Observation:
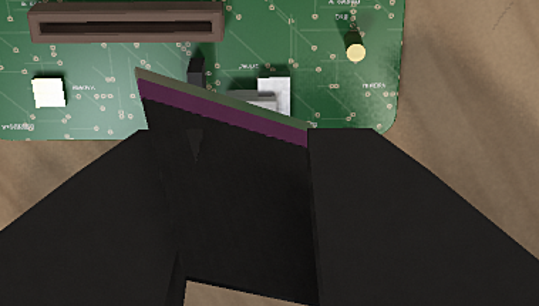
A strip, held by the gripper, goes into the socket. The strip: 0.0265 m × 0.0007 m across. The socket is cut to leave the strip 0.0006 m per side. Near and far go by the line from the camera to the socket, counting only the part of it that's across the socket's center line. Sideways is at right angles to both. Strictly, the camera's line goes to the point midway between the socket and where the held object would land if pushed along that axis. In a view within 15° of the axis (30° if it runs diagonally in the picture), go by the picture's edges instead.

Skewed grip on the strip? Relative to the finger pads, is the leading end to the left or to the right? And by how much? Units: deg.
Left, 15°

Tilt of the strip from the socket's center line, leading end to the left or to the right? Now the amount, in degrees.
Left, 13°

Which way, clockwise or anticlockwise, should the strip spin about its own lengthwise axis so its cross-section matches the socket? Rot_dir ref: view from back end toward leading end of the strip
Anticlockwise

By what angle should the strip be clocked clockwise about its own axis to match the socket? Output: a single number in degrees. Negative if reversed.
-26

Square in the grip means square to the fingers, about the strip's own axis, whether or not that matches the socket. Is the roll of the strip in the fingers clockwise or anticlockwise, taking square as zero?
Clockwise

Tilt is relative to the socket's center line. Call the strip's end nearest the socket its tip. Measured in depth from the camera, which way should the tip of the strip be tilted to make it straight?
Toward the camera

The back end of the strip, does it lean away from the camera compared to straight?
No

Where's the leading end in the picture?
(226, 98)

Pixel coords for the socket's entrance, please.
(125, 27)

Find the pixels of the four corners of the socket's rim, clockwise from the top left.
(38, 22), (211, 21), (211, 32), (40, 34)

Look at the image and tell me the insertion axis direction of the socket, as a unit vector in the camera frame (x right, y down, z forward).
[0.00, -0.46, 0.89]

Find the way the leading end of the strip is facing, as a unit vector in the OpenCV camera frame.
[-0.25, -0.44, 0.86]

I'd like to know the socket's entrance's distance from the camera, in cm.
12.1 cm

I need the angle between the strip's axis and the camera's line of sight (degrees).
26°

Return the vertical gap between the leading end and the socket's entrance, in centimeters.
2.04 cm

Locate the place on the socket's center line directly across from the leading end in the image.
(98, 78)

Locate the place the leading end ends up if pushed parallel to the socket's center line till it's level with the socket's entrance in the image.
(233, 44)
